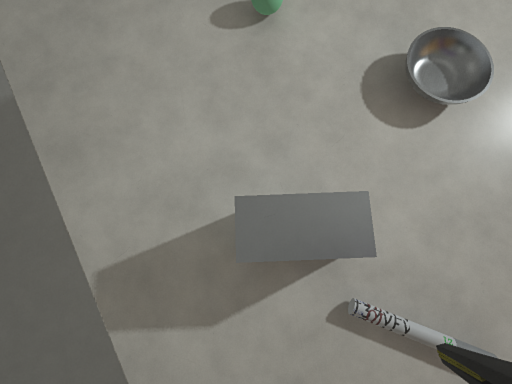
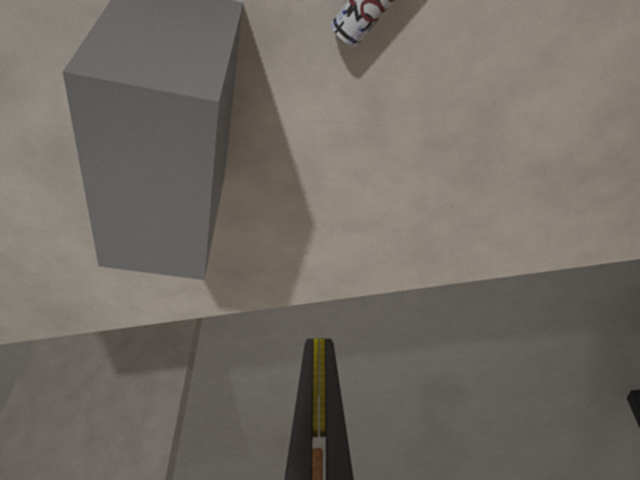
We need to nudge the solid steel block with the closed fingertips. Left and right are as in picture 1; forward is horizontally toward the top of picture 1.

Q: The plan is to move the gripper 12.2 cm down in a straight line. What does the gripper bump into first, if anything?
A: Nothing
